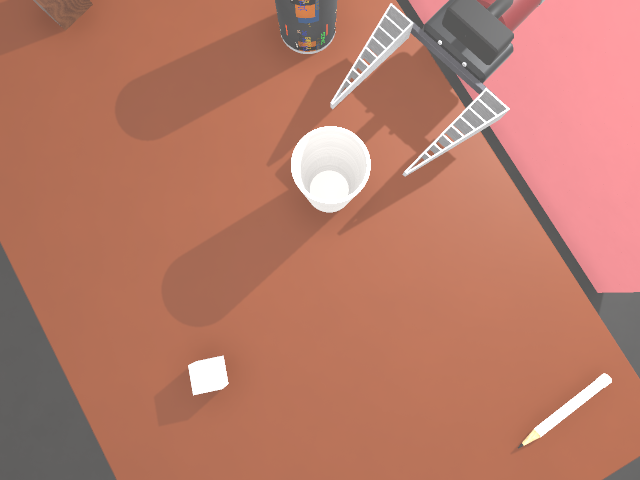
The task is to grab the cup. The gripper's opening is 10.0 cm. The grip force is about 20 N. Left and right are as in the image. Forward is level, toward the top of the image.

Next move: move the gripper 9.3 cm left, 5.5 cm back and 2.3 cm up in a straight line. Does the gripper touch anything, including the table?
Yes
